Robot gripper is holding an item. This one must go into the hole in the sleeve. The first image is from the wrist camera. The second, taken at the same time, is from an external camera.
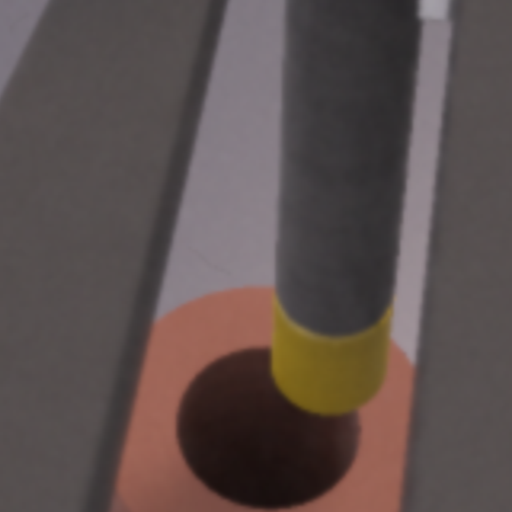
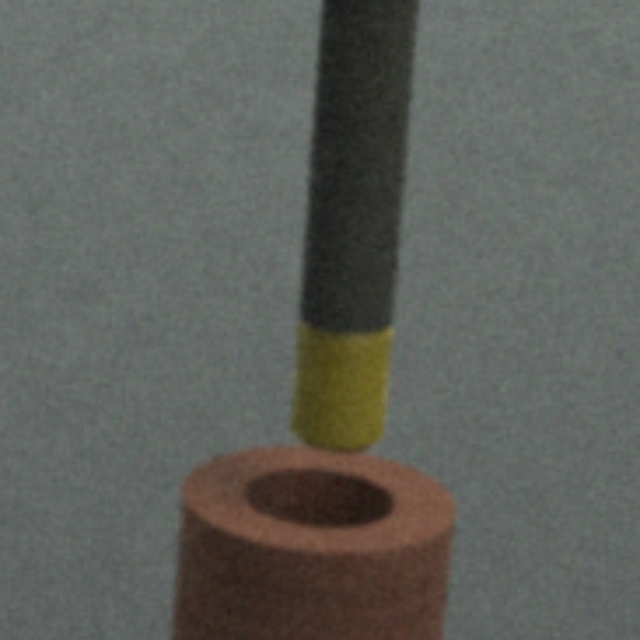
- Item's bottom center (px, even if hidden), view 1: [329, 369]
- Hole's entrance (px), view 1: [268, 426]
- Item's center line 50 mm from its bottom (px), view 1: [352, 36]
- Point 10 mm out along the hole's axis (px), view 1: [274, 371]
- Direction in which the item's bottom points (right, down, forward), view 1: [-0.02, 0.63, 0.78]
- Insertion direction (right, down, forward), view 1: [-0.06, 0.63, 0.77]
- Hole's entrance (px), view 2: [319, 498]
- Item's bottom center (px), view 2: [336, 439]
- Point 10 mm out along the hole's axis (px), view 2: [326, 418]
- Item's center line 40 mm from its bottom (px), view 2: [362, 101]
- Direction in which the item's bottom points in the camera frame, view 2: [-0.03, 0.93, 0.36]
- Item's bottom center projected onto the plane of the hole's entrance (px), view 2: [329, 515]
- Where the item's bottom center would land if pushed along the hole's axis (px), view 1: [321, 420]
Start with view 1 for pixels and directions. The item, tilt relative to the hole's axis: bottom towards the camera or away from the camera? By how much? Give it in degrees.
Away, 1 degree
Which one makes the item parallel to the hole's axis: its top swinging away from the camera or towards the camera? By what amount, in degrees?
Away, 1 degree
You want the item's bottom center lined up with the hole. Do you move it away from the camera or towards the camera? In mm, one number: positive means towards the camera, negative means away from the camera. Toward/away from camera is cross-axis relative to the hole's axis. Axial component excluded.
1.4
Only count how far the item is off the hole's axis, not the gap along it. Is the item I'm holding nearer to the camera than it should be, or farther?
It's farther than it should be.
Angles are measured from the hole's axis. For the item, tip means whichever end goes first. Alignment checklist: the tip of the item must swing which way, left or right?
left
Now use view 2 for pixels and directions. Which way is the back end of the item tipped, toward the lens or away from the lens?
Away from the lens
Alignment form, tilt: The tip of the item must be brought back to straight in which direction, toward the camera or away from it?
The tip must be brought back 2° away from the camera.
